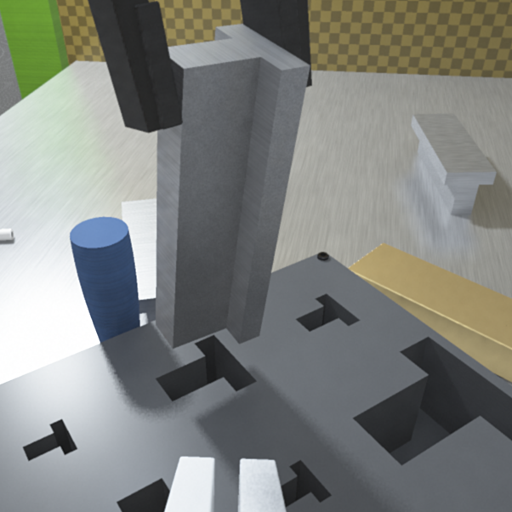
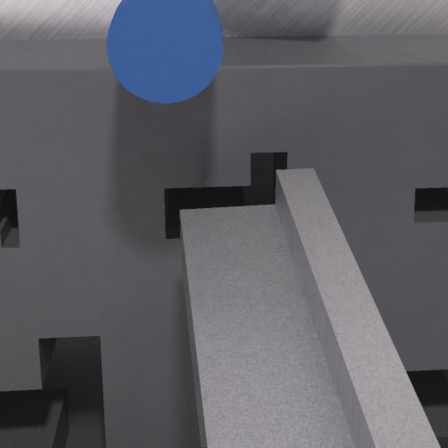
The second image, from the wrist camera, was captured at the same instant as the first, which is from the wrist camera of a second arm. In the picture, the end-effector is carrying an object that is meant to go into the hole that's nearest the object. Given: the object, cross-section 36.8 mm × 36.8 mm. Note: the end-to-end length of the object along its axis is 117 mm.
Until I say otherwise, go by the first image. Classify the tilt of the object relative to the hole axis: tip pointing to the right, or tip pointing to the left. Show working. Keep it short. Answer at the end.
Tip at (201, 322)
50 mm back along its center line: (209, 230)
If it were straight, that would be at (193, 224)
The difference has a component of 14.8 px to the right
At about 2.62 px/mm, that's 14.8 / 2.62 = 5.6 mm
Its tail end leans asin(5.6 / 50) = 6° that way, so its tip points to the left
So: Left
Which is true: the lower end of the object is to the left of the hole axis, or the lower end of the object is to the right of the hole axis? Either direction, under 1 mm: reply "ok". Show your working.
Tip at (201, 322), hole at (200, 372)
Gap along the axis ≈ 25.5 mm
Pushed straight in, it lands at (204, 363)
Its miss has a component of 5.3 px to the right
Scale that way ≈ 2.17 px/mm
Offset = 5.3 / 2.17 = 2.4 mm
So: Right
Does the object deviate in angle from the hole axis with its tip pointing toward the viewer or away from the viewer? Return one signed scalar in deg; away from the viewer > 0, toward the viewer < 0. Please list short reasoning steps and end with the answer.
If it were straight, the object would be seen about 49° from end-on
It's seen about 45° from end-on
Its tail end leans 49 - 45 = 4° toward the viewer, so its tip points away from the viewer
So: 4
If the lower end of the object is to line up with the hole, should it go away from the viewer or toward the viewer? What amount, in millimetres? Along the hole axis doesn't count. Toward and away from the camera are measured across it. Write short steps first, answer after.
The first image: tip at (201, 322), hole at (200, 372)
The second image: tip at (246, 231), hole at (226, 211)
Let g be the gap along the axis, d the offset away from the first image's camera, and s the offset to the right in the first image
s ≈ 2.4 mm
In the first image it looks 21.7 mm out along the axis: 0.7 g + 0.72 d = 21.7
In the second image it looks 5.9 mm out along the axis: 0.36 g - 0.79 d + 0.5 s = 5.9
Solving: g = 25.3 mm, d = 5.6 mm
So: Toward, 5.6 mm
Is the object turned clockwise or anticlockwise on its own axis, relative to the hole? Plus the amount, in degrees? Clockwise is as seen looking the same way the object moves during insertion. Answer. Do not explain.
0°
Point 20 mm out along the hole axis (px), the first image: (197, 340)
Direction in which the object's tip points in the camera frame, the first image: [-0.09, 0.72, 0.68]
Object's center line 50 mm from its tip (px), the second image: (274, 339)
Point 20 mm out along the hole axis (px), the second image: (229, 236)
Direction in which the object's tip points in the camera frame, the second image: [-0.15, -0.37, 0.92]
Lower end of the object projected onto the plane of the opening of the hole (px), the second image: (241, 199)
